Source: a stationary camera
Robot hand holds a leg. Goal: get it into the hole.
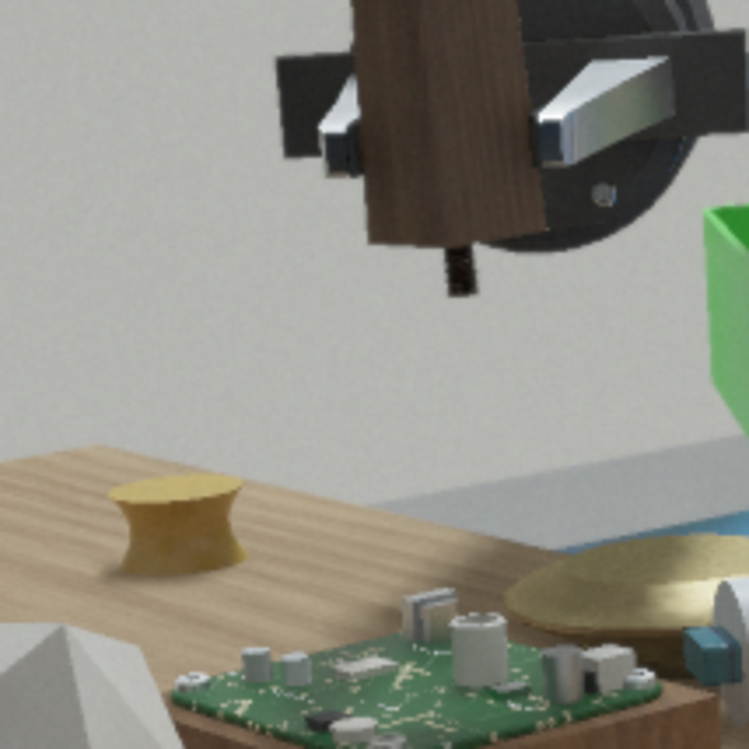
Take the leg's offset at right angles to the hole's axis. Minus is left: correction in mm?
-1.9 mm
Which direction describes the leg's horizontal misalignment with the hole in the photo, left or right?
Right
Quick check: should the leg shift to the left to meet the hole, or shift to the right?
It should shift to the left.
